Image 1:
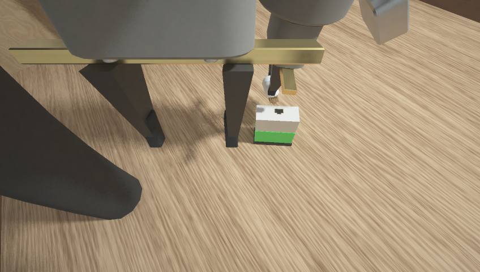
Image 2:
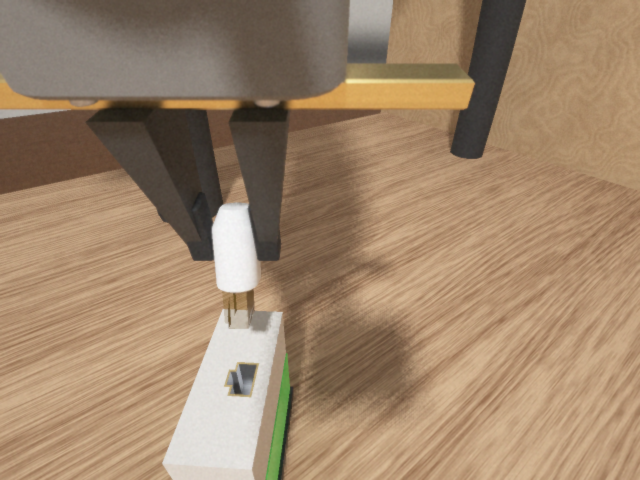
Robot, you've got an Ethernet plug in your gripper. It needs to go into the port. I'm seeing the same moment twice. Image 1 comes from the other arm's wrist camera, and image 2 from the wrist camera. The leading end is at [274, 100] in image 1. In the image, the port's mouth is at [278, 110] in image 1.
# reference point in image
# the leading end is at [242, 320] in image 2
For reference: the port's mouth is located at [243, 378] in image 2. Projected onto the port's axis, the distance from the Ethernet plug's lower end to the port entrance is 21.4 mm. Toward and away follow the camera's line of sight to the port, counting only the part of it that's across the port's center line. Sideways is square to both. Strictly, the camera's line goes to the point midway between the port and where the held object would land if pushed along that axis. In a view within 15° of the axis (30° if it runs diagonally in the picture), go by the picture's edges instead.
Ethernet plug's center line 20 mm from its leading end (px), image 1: [271, 90]
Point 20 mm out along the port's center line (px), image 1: [281, 101]
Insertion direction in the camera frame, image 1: [0.04, 0.51, 0.86]
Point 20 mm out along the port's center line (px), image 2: [236, 344]
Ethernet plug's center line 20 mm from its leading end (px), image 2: [239, 267]
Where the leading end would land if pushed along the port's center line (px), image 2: [249, 356]
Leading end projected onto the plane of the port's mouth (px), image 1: [272, 110]

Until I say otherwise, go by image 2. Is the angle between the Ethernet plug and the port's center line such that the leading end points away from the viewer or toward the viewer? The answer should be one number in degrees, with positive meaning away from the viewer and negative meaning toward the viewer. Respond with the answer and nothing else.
-16
